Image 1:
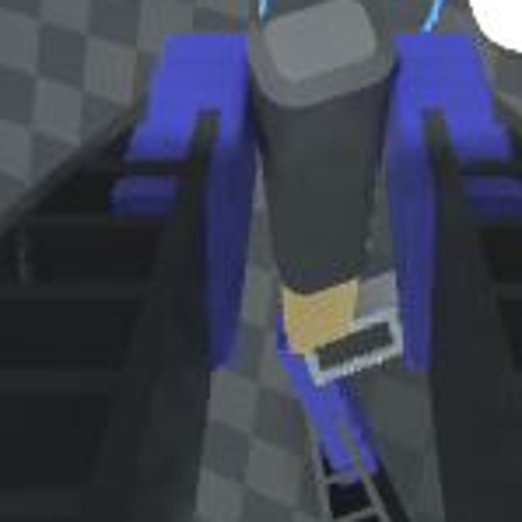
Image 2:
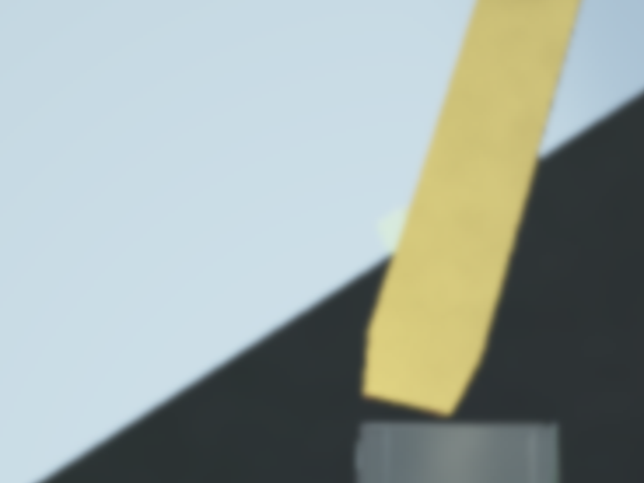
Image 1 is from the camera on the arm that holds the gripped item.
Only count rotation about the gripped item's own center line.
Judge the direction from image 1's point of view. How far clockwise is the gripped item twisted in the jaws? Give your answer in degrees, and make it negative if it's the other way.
-19

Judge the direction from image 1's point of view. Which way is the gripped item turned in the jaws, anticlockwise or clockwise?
anticlockwise

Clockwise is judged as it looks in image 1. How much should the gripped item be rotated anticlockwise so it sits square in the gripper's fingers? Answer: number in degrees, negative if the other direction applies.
-19

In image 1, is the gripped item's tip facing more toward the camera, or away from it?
away
